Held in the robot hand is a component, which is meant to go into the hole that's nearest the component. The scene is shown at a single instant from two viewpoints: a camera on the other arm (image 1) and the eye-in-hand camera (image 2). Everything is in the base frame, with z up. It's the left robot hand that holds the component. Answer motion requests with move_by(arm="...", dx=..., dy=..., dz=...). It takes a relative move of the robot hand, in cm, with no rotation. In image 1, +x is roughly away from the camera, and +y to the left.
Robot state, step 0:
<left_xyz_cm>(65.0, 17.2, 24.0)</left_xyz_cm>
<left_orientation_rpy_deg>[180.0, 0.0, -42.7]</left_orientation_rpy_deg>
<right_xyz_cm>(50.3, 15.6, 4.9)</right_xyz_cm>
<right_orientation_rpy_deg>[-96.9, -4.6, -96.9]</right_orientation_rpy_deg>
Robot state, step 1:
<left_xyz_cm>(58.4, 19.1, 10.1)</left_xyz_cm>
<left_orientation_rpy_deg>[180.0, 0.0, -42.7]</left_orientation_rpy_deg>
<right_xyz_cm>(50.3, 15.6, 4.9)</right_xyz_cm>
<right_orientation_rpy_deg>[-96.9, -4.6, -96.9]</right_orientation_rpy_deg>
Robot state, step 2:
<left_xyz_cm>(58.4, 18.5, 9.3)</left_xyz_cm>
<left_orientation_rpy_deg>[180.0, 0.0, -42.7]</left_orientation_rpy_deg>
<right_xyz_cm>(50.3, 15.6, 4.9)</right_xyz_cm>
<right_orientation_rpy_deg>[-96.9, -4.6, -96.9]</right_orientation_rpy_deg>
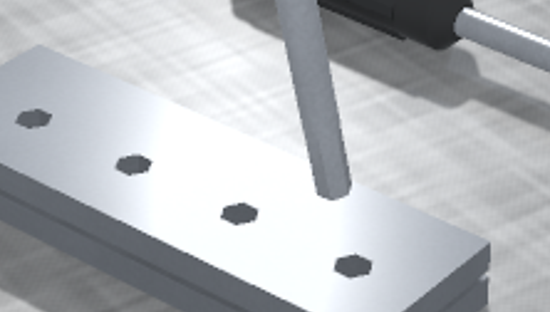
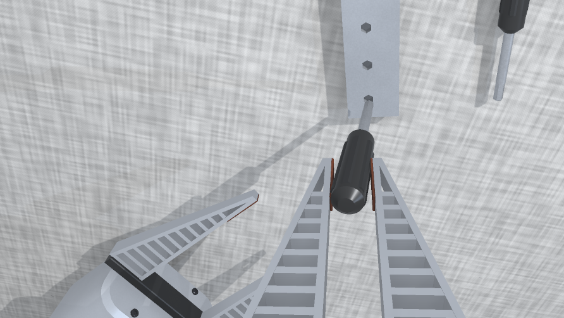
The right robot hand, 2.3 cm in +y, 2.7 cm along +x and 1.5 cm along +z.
move_by(arm="right", dx=2.7, dy=2.3, dz=1.5)
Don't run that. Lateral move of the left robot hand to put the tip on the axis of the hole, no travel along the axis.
move_by(arm="left", dx=-0.2, dy=-0.2, dz=0.0)
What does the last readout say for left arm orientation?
[180.0, 0.0, -42.7]
